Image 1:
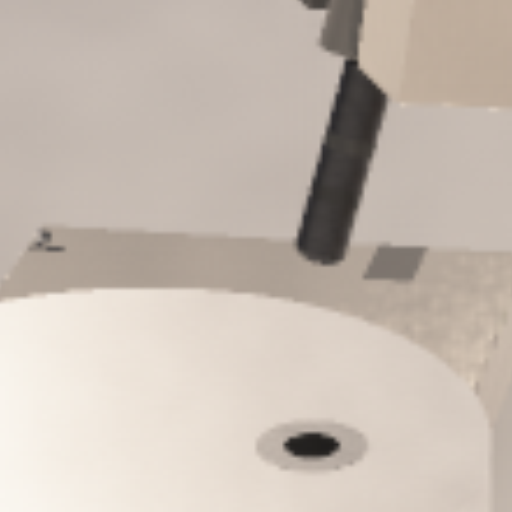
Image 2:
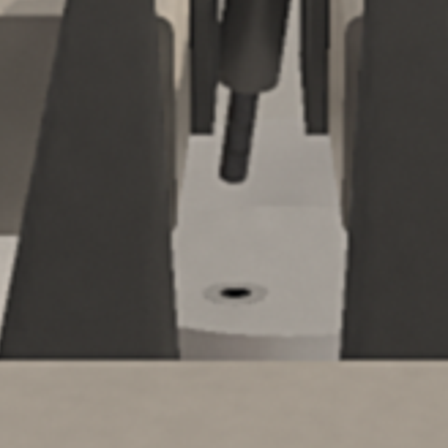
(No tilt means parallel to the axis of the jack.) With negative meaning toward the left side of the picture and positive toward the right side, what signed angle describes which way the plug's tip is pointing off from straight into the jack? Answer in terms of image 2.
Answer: -7°
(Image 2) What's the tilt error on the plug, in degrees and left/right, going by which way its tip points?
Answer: 7° left
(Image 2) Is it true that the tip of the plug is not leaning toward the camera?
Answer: Yes
